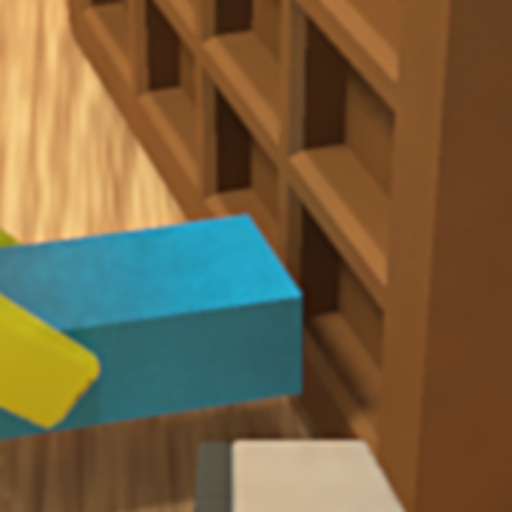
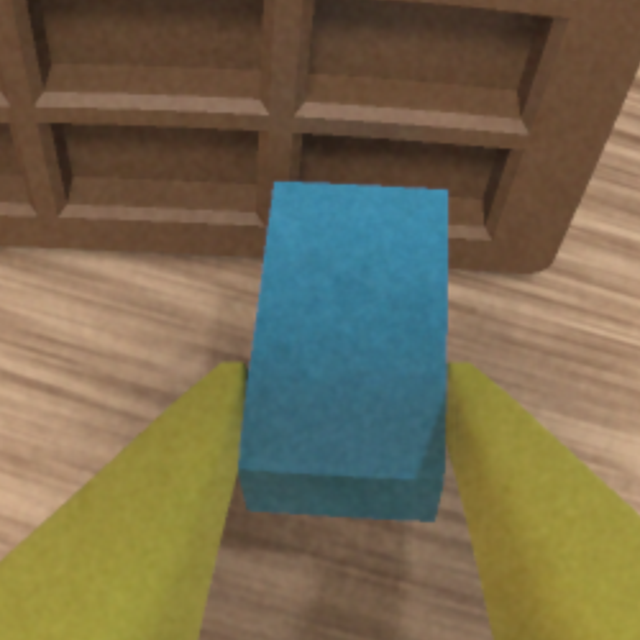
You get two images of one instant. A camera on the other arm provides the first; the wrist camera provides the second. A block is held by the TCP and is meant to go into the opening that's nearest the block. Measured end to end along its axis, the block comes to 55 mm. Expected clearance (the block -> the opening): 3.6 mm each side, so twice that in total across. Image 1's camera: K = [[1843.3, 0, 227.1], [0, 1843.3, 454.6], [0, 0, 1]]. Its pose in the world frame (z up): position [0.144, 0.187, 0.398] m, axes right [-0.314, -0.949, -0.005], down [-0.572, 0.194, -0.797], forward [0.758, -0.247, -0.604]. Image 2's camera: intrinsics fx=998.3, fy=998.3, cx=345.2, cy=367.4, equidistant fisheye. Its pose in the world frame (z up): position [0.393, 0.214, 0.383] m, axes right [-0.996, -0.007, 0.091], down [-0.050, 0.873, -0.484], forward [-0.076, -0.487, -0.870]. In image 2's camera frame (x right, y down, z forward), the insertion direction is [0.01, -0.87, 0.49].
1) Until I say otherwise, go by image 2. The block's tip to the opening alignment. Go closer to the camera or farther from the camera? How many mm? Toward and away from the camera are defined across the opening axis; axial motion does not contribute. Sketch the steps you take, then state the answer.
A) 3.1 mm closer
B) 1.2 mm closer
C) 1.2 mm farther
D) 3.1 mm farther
Image 2: tip at (360, 214), opening at (399, 189)
Image 1: tip at (274, 301), opening at (330, 319)
Let g be the gap along the axis, d the offset away from image 2's camera, and s the offset to the right in image 2
s ≈ -7.2 mm
In image 2 it looks 4.4 mm out along the axis: 0.77 g + 0.63 d + 0.02 s = 4.4
In image 1 it looks -4.4 mm across the axis (down is positive): 0.89 d + 0.46 s = -4.4
Solving: g = 6.9 mm, d = -1.2 mm
=> C

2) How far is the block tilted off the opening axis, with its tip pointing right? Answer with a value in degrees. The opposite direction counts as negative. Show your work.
Tip at (360, 214)
50 mm back along its center line: (342, 466)
If it were straight, that would be at (361, 468)
The difference has a component of 18.1 px left
At about 6.38 px/mm, that's 18.1 / 6.38 = 2.8 mm
Its rear end leans asin(2.8 / 50) = 3° that way, so its tip points right
=> 3

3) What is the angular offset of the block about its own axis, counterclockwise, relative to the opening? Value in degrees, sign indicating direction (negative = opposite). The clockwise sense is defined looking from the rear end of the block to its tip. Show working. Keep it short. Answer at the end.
Across its tip, its midline runs from (277, 210) to (444, 219)
Matched to the opening, that would run from (277, 205) to (443, 224)
So it's rolled about 5° counterclockwise
=> 5

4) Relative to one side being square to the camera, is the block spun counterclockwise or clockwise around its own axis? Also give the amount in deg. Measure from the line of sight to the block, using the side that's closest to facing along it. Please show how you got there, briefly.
Across its tip, its midline runs from (277, 210) to (444, 219)
Square to the camera, that would run from (277, 209) to (444, 221)
So it's rolled about 2° counterclockwise
=> counterclockwise, 2°

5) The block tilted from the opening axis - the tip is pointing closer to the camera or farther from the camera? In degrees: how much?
farther, 1°

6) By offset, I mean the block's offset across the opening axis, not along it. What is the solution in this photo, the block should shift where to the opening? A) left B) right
B

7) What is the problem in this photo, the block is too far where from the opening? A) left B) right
A

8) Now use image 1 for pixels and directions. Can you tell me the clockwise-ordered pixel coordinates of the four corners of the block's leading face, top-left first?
(248, 214), (302, 295), (302, 393), (249, 306)

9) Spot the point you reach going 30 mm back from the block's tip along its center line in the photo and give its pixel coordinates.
(90, 327)

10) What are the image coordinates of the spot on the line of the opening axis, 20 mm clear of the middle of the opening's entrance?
(210, 341)

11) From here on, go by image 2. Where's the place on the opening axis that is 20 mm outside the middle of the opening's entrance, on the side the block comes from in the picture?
(402, 277)

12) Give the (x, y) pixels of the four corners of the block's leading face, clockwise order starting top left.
(274, 180), (448, 189), (441, 247), (279, 238)

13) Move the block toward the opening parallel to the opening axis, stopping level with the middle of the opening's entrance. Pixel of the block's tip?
(360, 186)

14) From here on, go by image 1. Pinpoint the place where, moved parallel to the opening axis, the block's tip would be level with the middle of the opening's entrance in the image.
(314, 293)

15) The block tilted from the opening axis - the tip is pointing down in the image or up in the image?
down
